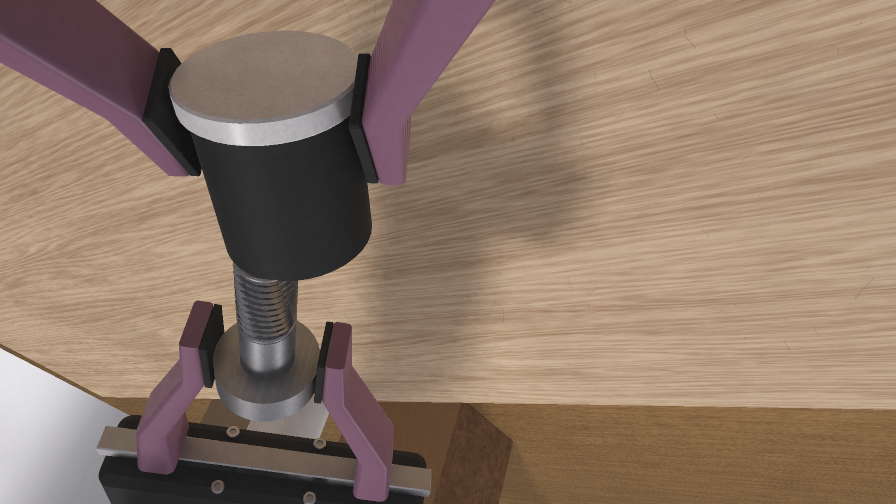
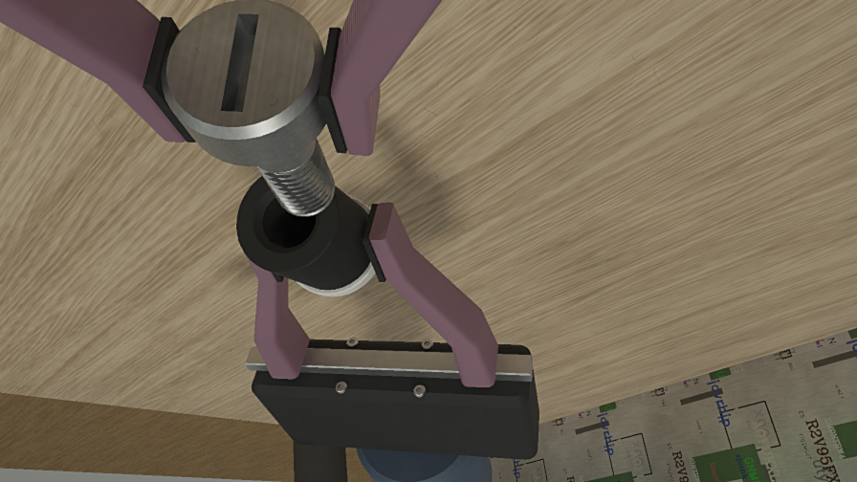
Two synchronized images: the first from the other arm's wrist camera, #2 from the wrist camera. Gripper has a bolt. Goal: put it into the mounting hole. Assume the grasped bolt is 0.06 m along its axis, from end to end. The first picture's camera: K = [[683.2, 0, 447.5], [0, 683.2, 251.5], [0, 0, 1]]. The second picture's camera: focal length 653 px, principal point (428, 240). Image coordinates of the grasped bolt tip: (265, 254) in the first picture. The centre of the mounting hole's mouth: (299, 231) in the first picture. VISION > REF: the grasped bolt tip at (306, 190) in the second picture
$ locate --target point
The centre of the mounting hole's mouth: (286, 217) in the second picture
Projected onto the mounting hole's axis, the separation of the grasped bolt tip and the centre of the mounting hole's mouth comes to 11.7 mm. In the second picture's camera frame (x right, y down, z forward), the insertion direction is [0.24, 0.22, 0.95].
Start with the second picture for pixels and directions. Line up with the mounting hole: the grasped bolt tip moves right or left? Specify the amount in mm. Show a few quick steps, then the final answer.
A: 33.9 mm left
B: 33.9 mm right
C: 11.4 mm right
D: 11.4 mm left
Tip at (306, 190), mounting hole at (286, 217)
Gap along the axis ≈ 11.7 mm
Pushed straight in, it lands at (323, 202)
Its miss has a component of 36.9 px right
Scale that way ≈ 3.23 px/mm
Offset = 36.9 / 3.23 = 11.4 mm
Final answer: D
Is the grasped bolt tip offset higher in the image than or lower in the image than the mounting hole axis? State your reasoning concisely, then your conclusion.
Tip at (306, 190), mounting hole at (286, 217)
Gap along the axis ≈ 11.7 mm
Pushed straight in, it lands at (323, 202)
Its miss has a component of 12.6 px up in the image
Scale that way ≈ 3.35 px/mm
Offset = 12.6 / 3.35 = 3.8 mm
Final answer: higher
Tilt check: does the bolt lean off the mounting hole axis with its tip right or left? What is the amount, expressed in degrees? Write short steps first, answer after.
Tip at (306, 190)
50 mm back along its center line: (255, 90)
If it were straight, that would be at (201, 117)
The difference has a component of 48.7 px right
At about 4.59 px/mm, that's 48.7 / 4.59 = 10.6 mm
Its back end leans asin(10.6 / 50) = 12° that way, so its tip points left
Final answer: left, 12°
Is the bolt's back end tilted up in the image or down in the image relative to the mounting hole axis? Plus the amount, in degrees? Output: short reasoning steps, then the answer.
Tip at (306, 190)
50 mm back along its center line: (255, 90)
If it were straight, that would be at (201, 117)
The difference has a component of 24.3 px up in the image
At about 4.71 px/mm, that's 24.3 / 4.71 = 5.2 mm
Its back end leans asin(5.2 / 50) = 6° that way, so its tip points down in the image
Final answer: up, 6°
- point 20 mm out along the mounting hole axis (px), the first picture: (312, 294)
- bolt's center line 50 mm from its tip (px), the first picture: (267, 361)
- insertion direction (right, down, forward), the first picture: [-0.01, -0.74, -0.67]
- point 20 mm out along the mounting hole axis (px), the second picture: (251, 198)
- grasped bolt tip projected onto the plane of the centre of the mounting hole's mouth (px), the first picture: (256, 217)
